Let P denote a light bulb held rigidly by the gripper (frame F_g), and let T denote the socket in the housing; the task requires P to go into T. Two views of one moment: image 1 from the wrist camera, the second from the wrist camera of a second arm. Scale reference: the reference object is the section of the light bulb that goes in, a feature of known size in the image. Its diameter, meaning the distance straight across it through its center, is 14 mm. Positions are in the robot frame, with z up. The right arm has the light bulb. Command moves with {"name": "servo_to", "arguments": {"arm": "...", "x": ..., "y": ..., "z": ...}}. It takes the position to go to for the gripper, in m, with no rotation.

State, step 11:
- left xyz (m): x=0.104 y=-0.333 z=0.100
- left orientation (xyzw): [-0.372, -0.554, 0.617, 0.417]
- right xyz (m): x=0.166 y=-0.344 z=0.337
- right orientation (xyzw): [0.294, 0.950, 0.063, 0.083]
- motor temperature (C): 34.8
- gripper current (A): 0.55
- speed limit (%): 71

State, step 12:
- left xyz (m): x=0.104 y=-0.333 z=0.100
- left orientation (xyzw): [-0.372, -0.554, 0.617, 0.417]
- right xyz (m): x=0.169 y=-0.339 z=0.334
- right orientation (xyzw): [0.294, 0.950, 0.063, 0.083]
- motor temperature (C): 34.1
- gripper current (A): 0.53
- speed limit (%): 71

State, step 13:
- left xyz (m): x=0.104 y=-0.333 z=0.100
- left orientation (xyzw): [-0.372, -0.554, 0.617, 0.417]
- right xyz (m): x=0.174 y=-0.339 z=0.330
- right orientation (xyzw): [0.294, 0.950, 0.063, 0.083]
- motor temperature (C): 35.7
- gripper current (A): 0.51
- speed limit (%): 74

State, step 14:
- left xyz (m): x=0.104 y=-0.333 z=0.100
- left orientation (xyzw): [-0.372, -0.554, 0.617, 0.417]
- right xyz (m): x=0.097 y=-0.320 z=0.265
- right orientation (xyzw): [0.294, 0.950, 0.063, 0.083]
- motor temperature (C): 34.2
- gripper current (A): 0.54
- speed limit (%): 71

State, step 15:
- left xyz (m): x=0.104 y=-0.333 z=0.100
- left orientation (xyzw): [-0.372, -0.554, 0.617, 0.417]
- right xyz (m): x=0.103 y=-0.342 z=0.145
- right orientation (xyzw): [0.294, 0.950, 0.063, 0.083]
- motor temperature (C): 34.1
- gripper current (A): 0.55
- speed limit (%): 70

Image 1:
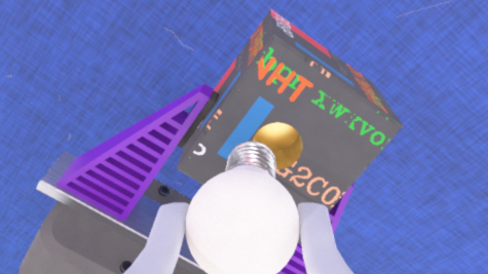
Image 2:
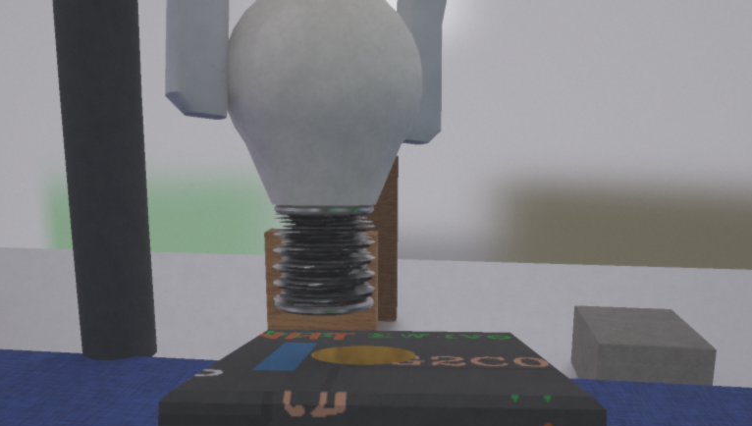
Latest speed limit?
70%
